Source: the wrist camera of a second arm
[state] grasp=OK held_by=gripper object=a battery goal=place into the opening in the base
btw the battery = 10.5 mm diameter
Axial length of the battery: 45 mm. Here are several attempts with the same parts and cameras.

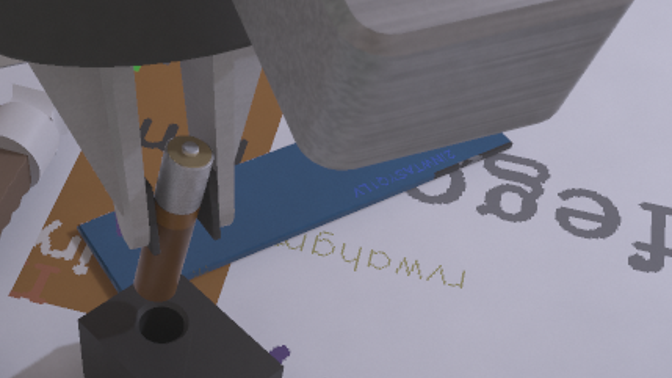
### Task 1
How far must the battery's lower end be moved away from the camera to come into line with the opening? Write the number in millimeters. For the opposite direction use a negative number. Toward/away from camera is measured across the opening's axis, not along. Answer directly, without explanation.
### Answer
-4.7
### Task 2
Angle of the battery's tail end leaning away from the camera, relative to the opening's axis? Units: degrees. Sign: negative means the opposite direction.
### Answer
1
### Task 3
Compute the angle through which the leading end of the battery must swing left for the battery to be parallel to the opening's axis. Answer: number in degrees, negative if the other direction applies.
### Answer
-10
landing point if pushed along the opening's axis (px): (154, 307)
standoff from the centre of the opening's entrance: 8.2 mm

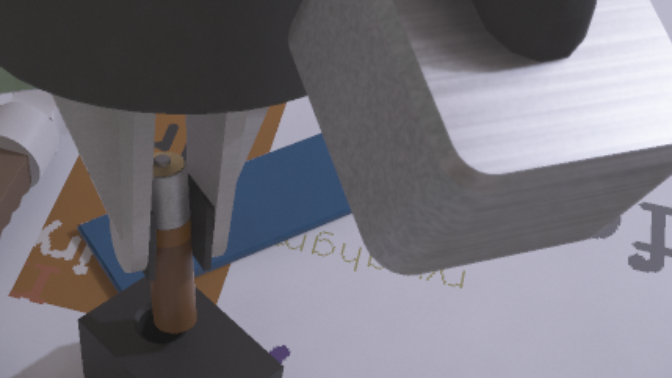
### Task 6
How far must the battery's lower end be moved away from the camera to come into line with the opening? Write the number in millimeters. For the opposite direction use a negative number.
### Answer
2.2
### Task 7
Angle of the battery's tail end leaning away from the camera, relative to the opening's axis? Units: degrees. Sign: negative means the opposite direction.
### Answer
12
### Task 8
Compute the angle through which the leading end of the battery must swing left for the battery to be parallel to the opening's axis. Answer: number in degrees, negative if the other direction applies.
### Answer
4
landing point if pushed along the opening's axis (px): (175, 329)
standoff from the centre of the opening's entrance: 3.7 mm

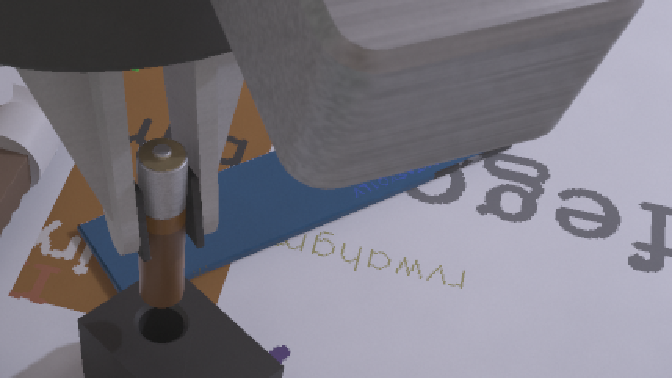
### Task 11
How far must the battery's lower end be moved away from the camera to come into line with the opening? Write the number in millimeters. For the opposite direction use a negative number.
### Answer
0.0
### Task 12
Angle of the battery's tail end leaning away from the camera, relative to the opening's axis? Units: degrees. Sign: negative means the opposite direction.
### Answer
0
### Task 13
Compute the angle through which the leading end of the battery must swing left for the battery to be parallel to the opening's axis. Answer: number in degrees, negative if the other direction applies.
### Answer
0
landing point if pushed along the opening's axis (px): (161, 322)
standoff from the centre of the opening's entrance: 11.9 mm

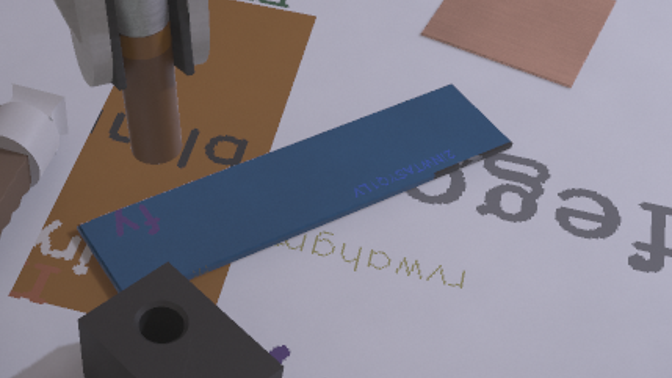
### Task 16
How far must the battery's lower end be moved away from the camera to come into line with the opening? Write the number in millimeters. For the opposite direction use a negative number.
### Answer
-3.4
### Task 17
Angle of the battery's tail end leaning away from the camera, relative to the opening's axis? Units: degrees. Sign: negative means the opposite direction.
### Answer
2
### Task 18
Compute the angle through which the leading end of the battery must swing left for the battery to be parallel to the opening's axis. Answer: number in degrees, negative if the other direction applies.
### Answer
6
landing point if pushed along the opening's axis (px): (157, 311)
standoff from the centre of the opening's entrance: 54.3 mm

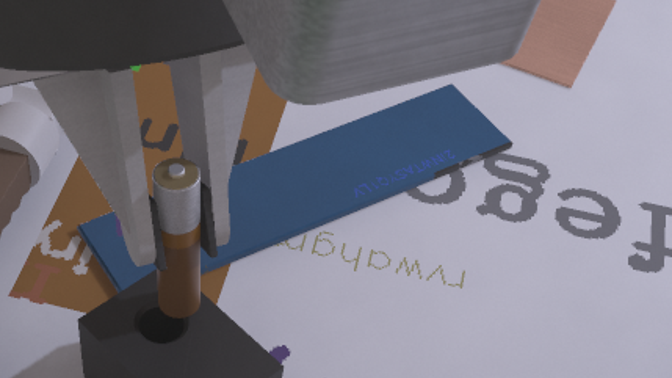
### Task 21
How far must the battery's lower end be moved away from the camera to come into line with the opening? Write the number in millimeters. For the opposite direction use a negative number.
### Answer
-6.0
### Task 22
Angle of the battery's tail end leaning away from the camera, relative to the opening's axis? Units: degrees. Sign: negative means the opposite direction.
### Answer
1
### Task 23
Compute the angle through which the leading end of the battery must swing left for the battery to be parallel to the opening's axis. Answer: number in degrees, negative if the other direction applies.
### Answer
2
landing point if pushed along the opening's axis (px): (179, 303)
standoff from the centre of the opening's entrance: 0.3 mm

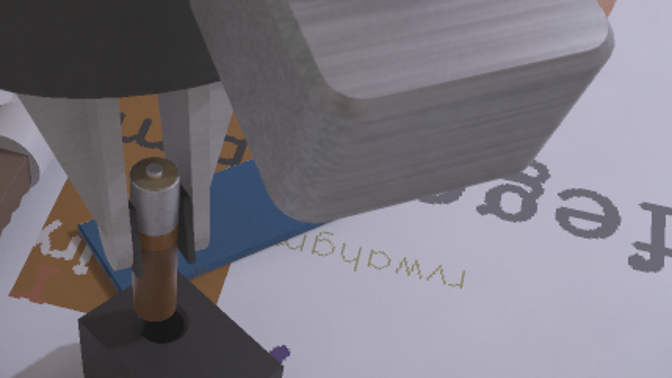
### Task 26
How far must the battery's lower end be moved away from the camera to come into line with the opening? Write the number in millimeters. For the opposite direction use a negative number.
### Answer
-1.0
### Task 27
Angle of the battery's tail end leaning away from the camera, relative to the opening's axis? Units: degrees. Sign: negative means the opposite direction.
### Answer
0
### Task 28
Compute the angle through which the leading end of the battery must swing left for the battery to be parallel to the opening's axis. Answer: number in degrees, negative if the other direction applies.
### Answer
0
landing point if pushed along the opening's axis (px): (154, 318)
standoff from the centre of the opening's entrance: 5.3 mm

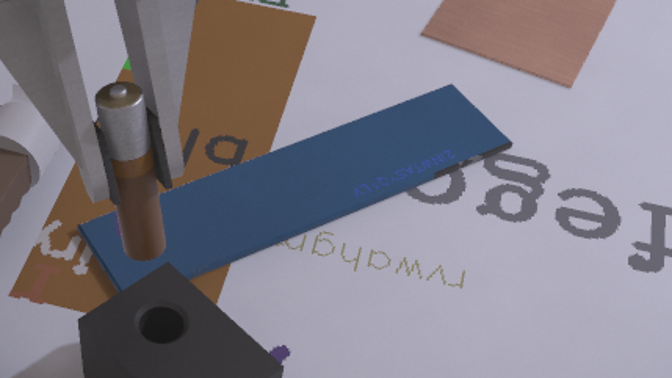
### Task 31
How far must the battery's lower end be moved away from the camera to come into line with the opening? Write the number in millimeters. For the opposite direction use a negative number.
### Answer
-13.9
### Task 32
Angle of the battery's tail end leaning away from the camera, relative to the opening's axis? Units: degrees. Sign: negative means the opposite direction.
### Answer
6
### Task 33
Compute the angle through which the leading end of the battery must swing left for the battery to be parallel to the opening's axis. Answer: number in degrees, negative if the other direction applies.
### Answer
7
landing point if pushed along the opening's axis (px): (145, 278)
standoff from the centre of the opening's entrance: 11.9 mm

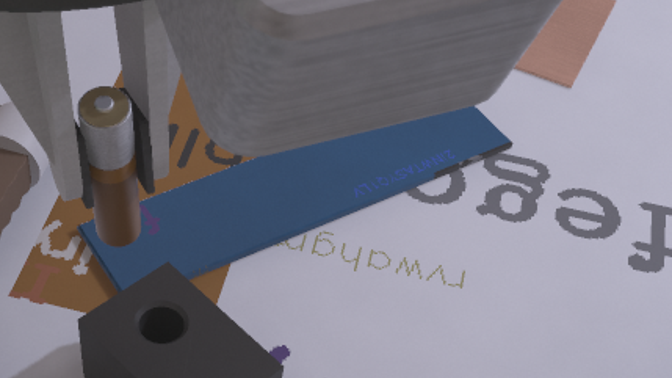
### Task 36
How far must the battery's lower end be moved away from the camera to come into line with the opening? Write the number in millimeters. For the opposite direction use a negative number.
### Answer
-8.9
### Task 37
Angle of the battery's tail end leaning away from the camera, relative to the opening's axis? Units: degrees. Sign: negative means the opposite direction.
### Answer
-11
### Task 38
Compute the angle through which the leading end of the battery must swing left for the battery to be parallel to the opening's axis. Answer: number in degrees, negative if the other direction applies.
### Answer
2
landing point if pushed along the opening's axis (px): (121, 294)
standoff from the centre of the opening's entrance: 24.5 mm
